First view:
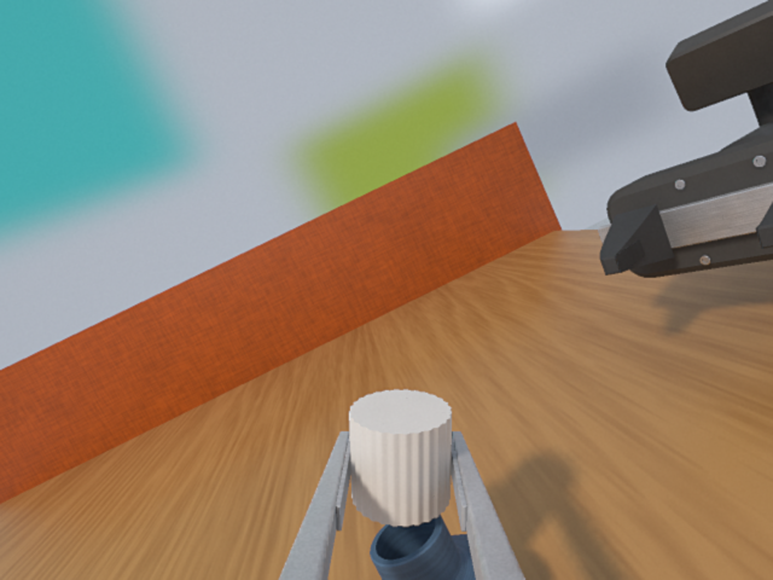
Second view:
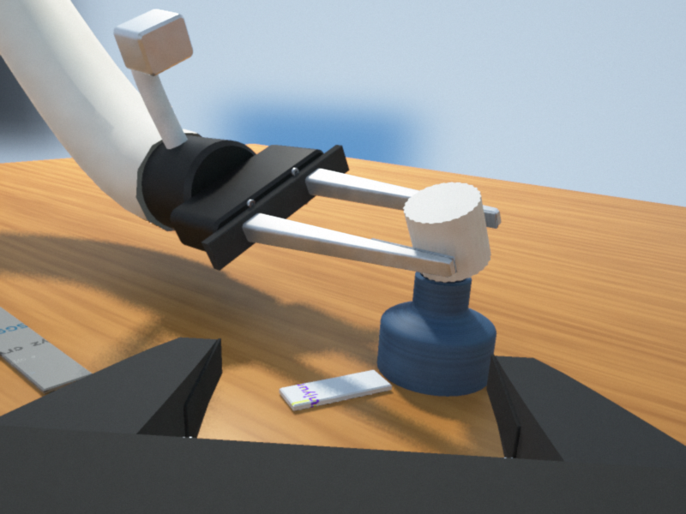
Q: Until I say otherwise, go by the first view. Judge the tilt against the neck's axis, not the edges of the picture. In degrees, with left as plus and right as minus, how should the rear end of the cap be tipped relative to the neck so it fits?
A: +23°
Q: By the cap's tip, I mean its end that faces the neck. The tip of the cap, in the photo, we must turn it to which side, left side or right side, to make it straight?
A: right
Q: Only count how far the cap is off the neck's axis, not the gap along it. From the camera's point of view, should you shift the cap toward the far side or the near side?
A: The near side
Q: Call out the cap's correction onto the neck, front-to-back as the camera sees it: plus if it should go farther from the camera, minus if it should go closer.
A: -5.1 mm
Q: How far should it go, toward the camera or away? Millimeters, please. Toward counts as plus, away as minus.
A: +5.1 mm
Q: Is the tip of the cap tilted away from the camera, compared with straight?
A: Yes
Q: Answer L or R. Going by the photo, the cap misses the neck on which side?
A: R
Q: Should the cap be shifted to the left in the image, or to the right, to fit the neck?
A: It should be shifted to the left.
